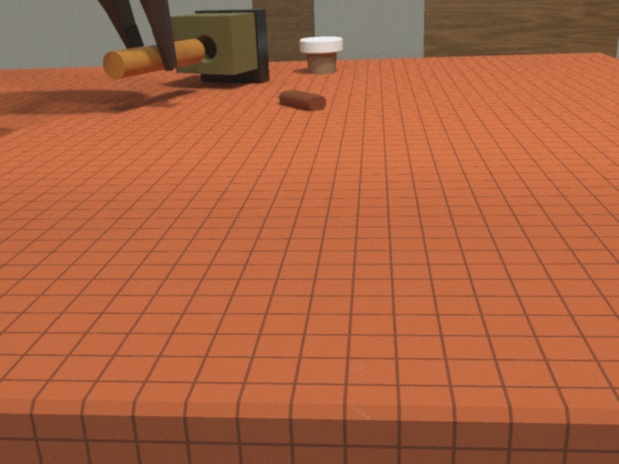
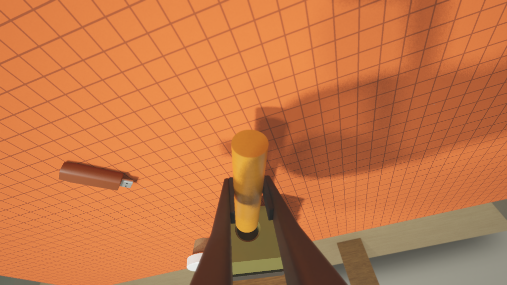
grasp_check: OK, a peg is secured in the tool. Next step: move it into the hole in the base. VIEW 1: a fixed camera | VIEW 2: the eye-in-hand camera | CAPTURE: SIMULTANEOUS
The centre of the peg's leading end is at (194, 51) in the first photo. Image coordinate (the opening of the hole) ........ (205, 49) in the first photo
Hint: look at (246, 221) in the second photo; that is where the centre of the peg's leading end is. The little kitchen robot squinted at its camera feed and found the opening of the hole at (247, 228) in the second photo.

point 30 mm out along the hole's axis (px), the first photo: (180, 53)
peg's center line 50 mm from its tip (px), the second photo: (248, 184)
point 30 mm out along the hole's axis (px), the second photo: (248, 210)
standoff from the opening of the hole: 14.6 mm
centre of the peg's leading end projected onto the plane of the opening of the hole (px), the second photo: (246, 229)
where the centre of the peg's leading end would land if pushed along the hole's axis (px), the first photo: (206, 48)
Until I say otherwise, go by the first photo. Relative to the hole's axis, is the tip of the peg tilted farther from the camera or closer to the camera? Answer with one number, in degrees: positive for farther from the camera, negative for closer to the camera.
0
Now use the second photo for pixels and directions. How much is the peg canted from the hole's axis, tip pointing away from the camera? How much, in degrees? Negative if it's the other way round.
1
